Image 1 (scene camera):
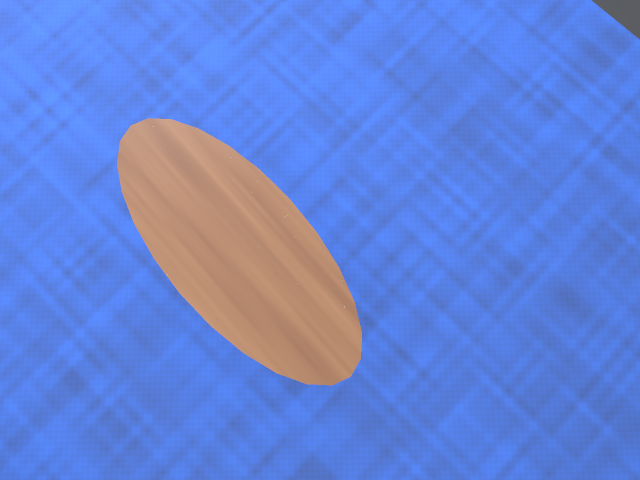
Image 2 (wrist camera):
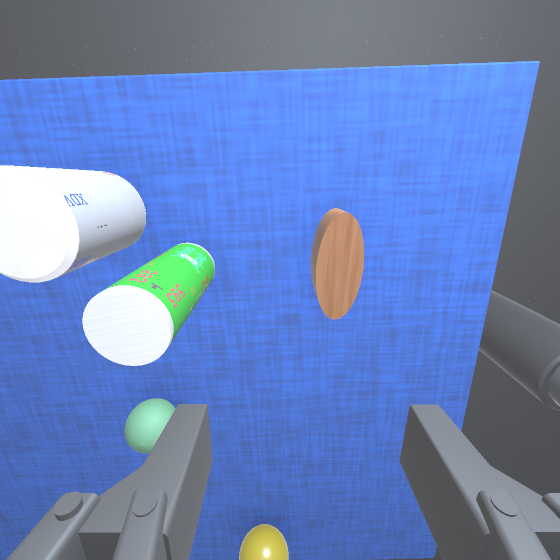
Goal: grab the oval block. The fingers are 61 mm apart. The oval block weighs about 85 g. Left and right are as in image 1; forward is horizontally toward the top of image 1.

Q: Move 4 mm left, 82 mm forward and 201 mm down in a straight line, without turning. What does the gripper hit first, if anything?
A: Nothing
